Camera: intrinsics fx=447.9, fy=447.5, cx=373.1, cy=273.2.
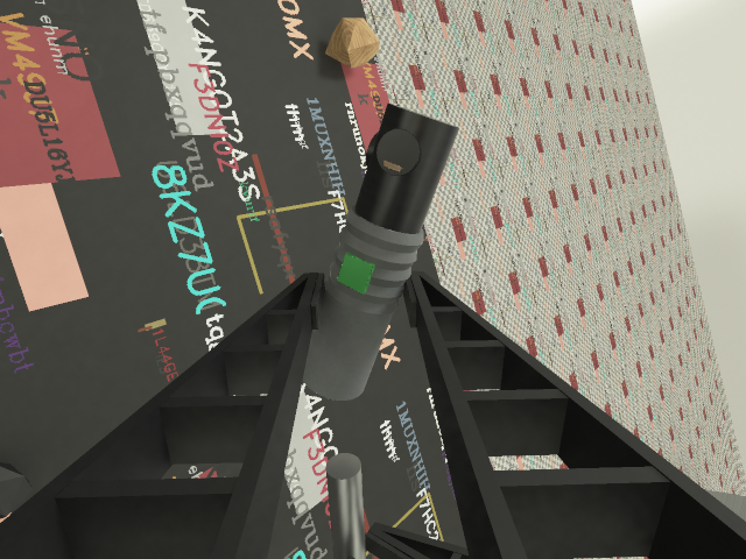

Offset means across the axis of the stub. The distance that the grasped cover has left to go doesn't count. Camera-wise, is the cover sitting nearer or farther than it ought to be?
farther

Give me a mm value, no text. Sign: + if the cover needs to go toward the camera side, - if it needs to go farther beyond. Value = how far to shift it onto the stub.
9.9

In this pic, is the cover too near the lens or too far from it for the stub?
Too far

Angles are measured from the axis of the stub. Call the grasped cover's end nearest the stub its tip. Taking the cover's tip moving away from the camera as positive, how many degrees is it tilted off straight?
4°

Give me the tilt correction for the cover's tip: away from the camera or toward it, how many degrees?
Toward the camera, 4°

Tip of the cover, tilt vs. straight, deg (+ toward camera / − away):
-4°

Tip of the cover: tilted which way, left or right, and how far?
19° to the left

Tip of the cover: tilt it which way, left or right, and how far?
19° to the right

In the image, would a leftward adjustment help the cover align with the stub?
No
